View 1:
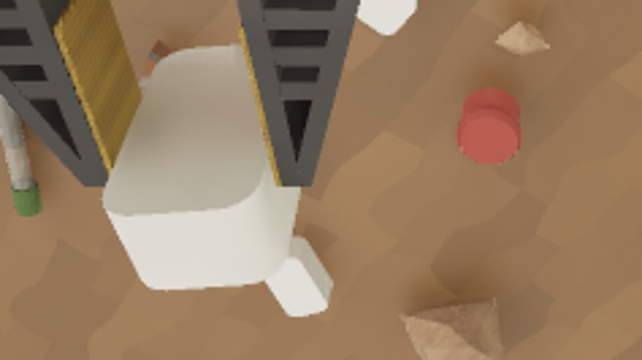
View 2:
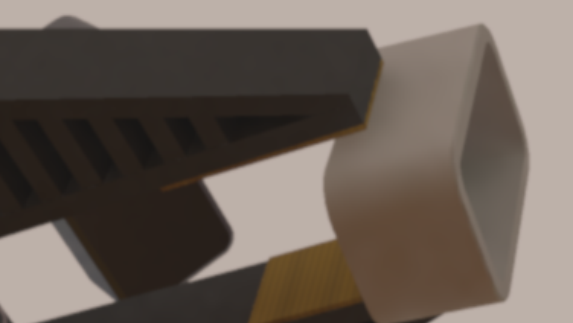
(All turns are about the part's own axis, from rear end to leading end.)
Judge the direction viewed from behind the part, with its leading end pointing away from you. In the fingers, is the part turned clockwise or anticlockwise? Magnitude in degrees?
Anticlockwise, 2°
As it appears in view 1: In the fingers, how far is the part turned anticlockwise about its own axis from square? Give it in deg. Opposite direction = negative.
2
